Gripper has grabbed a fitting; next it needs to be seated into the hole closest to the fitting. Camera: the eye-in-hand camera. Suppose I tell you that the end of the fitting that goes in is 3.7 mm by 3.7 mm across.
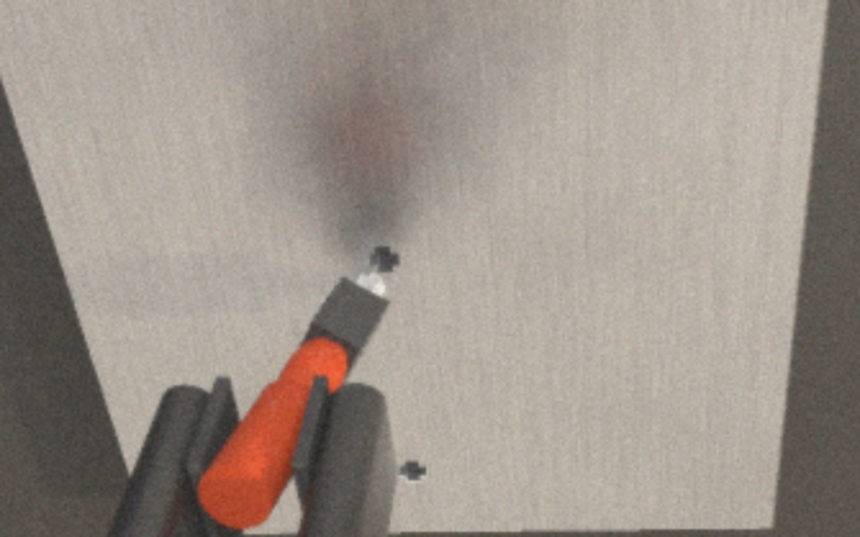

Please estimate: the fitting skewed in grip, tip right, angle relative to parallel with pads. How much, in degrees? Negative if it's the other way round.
+10

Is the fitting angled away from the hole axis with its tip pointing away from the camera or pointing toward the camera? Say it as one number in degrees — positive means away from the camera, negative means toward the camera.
+5

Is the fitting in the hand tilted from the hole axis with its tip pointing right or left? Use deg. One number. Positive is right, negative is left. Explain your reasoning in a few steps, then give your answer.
Tip at [372, 284]
30 mm back along its center line: [290, 411]
If it were straight, that would be at [337, 440]
The difference has a component of 52.1 px left
At about 8.83 px/mm, that's 52.1 / 8.83 = 5.9 mm
Its rear end leans asin(5.9 / 30) = 11° that way, so its tip points right
So: +11

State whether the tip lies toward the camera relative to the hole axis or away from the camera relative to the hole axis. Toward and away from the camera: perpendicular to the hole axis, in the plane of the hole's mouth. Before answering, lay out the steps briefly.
Tip at [372, 284], hole at [383, 259]
Gap along the axis ≈ 0.5 mm
Pushed straight in, it lands at [372, 281]
Its miss has a component of 23.8 px away from the camera
Scale that way ≈ 5.92 px/mm
Offset = 23.8 / 5.92 = 4.0 mm
So: Away

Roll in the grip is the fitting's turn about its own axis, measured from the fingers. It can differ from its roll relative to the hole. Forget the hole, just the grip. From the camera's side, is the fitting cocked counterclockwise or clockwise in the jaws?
clockwise
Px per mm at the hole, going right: 7.6
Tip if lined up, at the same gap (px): [382, 261]
